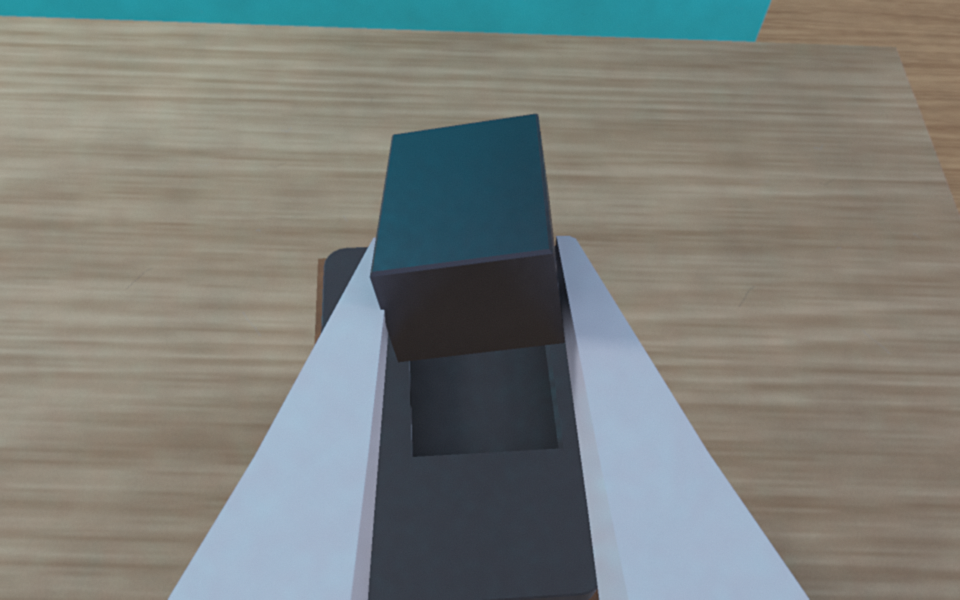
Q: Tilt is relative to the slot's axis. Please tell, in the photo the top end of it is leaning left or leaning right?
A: left
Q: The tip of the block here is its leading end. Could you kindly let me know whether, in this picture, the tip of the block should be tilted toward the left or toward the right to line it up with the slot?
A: The tip should be tilted toward the left.
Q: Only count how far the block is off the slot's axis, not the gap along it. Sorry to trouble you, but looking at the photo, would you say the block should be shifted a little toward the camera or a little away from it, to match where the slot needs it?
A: toward
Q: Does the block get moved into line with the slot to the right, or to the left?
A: right
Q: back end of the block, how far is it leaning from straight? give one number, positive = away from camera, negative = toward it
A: +15°
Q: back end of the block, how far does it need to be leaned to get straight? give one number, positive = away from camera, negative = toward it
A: -15°
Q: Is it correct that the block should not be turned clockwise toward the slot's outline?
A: Yes
